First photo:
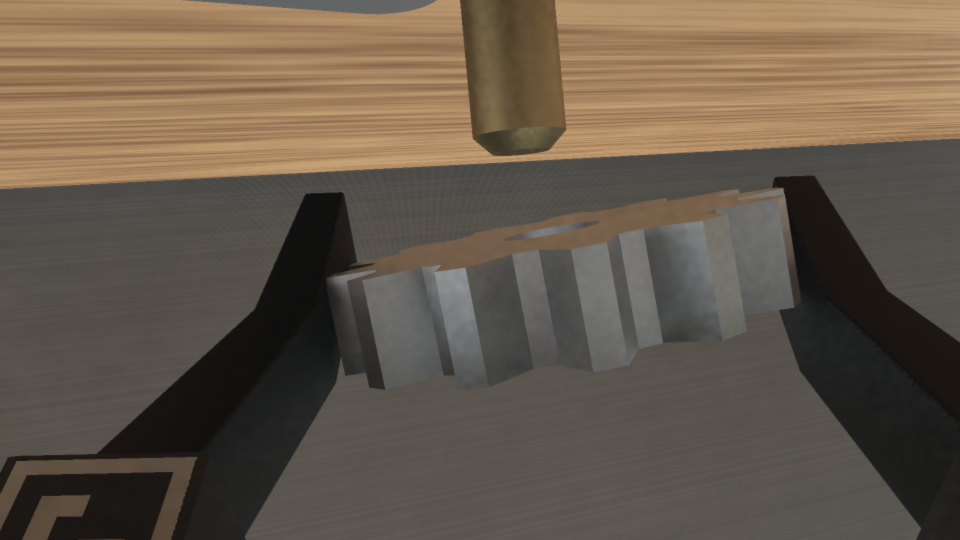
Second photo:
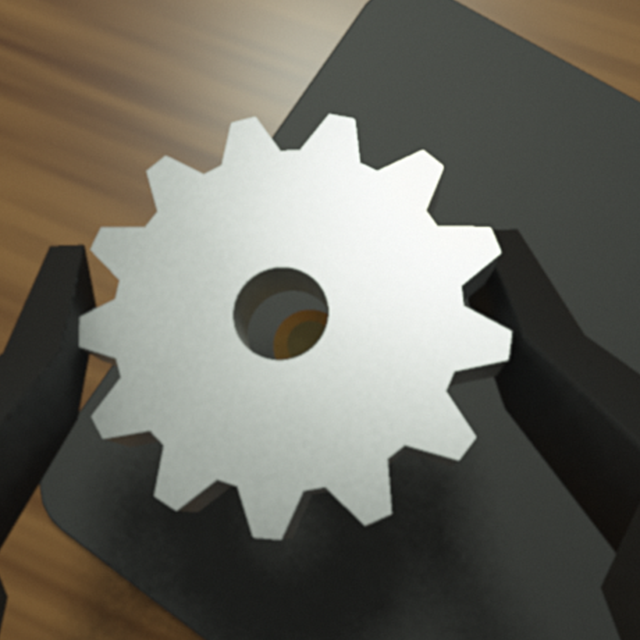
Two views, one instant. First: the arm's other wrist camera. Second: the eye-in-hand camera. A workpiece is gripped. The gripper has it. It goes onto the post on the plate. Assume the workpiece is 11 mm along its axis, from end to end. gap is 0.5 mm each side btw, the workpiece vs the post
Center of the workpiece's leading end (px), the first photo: (550, 230)
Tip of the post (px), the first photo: (521, 152)
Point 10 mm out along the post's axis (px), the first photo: (529, 241)
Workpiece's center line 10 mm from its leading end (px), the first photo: (566, 317)
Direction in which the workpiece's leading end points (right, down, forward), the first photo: [-0.19, -0.98, -0.11]
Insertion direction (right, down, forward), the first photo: [-0.09, -1.00, -0.03]
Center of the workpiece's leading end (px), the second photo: (291, 333)
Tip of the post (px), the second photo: (310, 343)
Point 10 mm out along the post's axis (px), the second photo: (310, 333)
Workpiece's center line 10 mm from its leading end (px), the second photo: (281, 314)
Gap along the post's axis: 9.1 mm
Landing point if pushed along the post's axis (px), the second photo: (292, 343)
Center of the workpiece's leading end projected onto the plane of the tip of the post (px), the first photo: (543, 150)
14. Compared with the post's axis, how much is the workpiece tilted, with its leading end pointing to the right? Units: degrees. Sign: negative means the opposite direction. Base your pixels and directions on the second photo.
6
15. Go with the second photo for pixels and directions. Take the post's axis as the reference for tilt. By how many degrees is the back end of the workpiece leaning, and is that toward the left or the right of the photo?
6°, toward the left.
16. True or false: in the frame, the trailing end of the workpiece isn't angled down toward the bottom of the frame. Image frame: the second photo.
True
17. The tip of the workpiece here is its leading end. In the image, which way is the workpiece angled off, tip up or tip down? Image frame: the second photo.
Tip down
